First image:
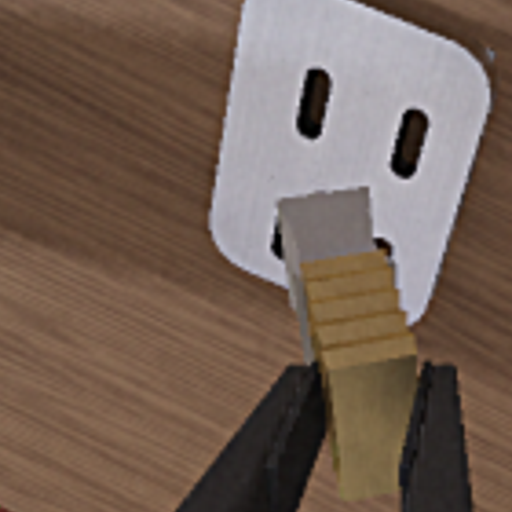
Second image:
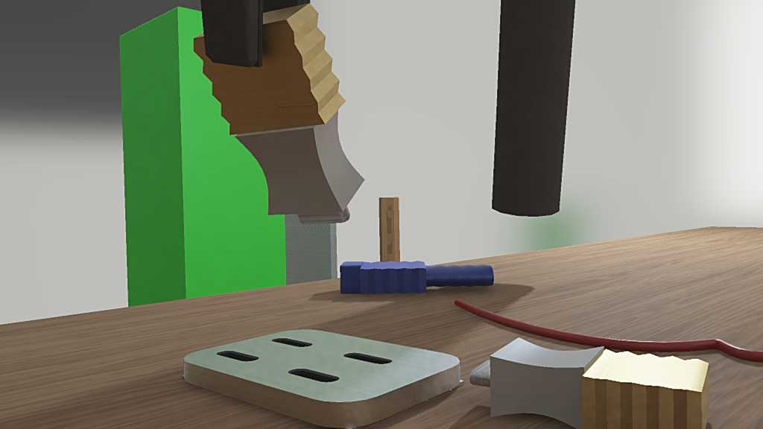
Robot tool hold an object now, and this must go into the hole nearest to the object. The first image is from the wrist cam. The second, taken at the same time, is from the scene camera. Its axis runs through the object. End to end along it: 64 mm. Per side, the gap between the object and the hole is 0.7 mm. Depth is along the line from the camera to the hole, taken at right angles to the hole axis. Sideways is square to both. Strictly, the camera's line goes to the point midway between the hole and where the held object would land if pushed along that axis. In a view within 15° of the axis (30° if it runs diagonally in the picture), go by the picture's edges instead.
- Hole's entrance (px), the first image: (409,144)
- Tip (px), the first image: (323,225)
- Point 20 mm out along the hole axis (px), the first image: (379,182)
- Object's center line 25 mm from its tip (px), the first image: (342,295)
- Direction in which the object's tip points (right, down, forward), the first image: [-0.30, -0.55, 0.78]
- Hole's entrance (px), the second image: (313,375)
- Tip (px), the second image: (325,219)
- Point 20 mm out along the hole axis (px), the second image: (311,312)
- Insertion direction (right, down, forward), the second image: [0.02, 1.00, 0.03]
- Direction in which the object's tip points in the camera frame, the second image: [0.26, 0.83, 0.49]
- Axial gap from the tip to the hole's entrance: 50 mm
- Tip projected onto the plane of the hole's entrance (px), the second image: (328,376)
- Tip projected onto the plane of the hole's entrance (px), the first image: (407,123)
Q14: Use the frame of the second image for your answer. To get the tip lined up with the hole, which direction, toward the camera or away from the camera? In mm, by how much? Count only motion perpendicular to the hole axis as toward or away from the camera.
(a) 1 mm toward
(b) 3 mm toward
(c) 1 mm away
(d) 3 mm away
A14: d
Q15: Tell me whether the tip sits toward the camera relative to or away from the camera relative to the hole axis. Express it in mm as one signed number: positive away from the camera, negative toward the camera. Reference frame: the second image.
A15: -3
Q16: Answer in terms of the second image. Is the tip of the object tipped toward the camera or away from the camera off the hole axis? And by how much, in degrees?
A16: 27 deg away
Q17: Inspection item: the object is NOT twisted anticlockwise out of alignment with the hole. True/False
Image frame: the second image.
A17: False
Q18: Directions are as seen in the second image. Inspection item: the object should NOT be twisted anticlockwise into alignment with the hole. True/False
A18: True
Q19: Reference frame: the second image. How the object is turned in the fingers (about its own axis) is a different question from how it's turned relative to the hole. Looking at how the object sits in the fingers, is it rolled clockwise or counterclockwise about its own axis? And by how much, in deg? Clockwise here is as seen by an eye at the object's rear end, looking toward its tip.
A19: 1 deg clockwise
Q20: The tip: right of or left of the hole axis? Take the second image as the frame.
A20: Right
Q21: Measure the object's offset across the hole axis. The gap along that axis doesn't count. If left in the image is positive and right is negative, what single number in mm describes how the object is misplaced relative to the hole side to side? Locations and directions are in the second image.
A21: -5 mm
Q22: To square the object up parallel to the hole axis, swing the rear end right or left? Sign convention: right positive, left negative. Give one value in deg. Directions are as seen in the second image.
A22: 17
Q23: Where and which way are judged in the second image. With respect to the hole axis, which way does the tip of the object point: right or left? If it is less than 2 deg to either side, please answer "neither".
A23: Right
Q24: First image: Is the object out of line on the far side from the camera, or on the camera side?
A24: On the camera side, 4 mm.
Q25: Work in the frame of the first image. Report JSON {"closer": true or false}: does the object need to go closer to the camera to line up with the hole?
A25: {"closer": false}
